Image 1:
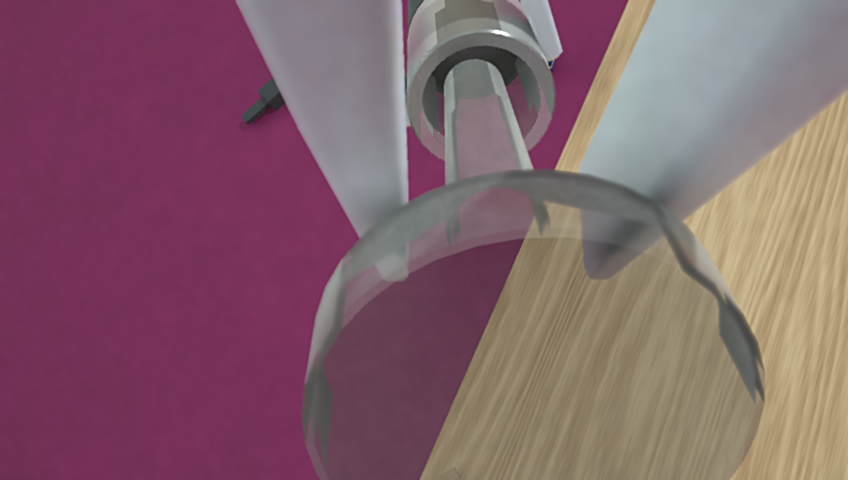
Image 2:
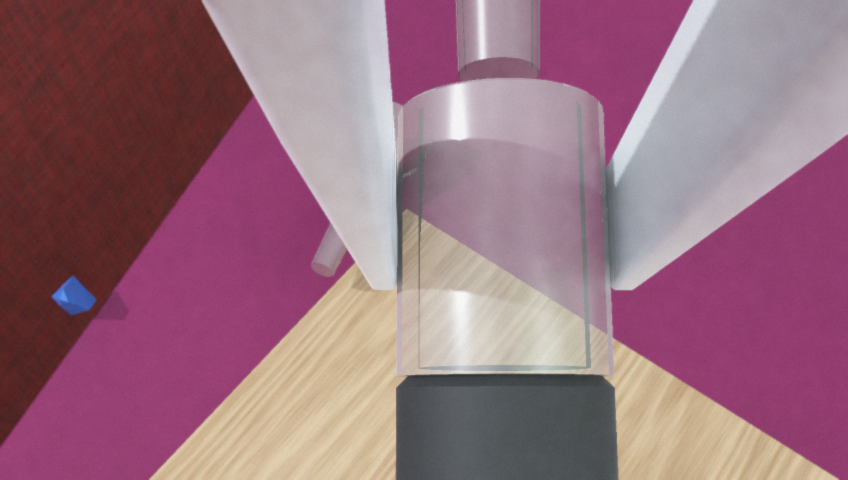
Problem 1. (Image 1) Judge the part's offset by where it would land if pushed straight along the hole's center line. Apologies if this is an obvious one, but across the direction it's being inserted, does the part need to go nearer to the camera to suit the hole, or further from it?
further
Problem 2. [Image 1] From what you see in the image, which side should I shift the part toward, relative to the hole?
The right
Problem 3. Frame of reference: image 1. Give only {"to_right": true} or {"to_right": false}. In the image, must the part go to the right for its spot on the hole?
{"to_right": true}
